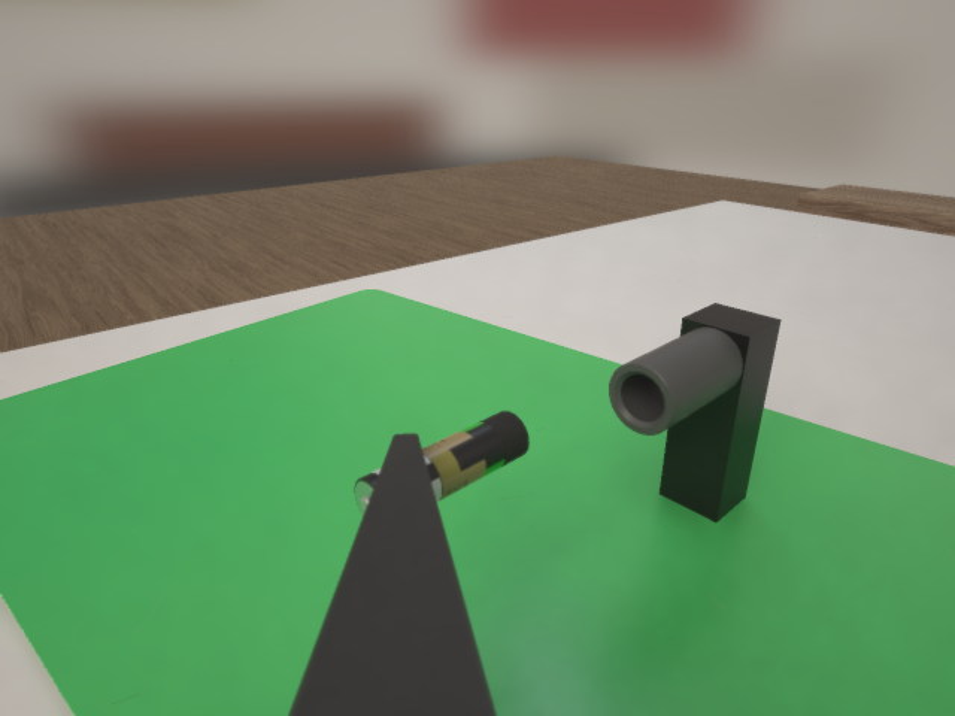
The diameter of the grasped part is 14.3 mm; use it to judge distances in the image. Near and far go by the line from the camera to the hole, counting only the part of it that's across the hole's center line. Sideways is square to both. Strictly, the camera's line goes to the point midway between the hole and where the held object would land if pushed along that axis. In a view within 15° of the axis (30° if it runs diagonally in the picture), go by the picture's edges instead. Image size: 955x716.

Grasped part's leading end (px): [512, 433]
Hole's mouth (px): [639, 399]
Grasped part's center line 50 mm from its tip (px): [369, 505]
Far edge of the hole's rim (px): [622, 408]
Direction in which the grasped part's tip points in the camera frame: [0.73, -0.28, 0.62]
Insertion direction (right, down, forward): [0.73, -0.28, 0.62]
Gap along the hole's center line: 35.9 mm
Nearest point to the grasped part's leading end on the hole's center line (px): [562, 442]
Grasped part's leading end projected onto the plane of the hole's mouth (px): [588, 394]

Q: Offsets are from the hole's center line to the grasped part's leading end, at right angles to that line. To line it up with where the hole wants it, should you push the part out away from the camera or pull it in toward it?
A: Pull in

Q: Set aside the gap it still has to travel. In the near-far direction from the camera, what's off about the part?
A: It's too far from the camera.

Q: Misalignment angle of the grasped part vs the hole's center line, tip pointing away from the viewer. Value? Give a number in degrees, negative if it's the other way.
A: 0
